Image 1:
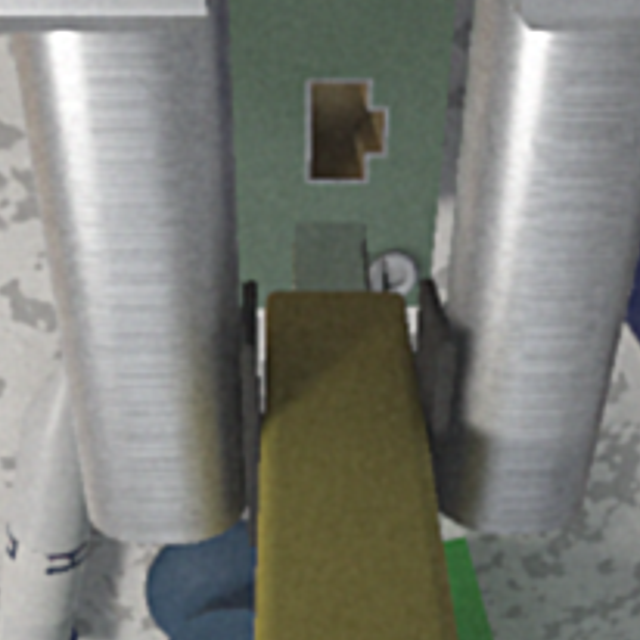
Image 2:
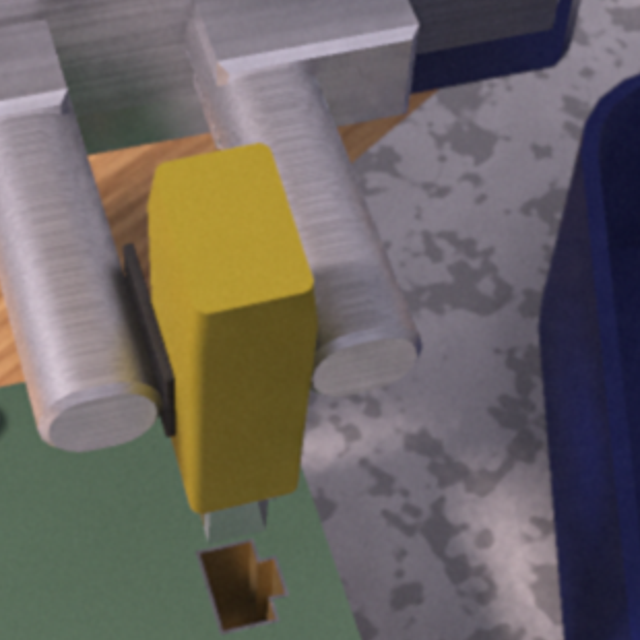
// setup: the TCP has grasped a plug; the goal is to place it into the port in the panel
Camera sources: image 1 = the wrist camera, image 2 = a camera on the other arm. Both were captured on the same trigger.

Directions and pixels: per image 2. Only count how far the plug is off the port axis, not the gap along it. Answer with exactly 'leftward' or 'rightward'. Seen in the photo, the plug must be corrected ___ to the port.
rightward
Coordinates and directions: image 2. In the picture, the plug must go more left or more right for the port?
More right
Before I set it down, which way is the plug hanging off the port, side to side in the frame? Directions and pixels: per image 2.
Left
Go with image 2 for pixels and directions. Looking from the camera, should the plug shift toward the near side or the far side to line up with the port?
Far side
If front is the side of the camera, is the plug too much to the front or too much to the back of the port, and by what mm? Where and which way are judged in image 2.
Too much to the front, 5.1 mm.
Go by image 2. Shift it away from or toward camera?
Away
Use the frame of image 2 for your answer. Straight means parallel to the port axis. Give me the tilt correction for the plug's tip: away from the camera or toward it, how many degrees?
Toward the camera, 8°
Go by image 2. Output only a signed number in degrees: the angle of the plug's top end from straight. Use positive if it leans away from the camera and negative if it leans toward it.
-8
